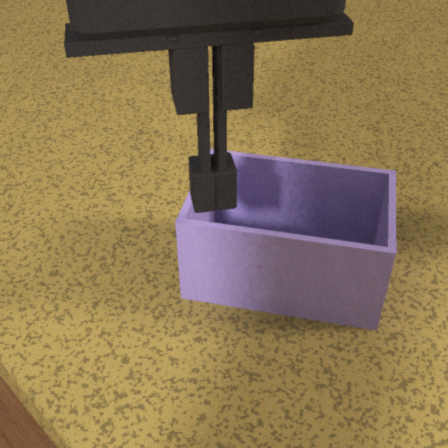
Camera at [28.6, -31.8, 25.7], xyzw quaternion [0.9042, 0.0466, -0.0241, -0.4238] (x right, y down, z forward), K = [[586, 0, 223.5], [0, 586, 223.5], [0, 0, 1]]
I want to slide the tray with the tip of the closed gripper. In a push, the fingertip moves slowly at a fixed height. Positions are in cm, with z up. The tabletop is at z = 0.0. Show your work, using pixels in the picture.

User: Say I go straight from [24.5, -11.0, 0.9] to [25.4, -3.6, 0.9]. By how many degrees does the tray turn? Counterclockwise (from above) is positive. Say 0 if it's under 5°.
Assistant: Center of mass: [287, 241]
Path: [190, 324] to [220, 237]
Looking along the push, its line passes 4.4 cm left of the center of mass.
Pushing on the left turns it clockwise.
Answer: -38
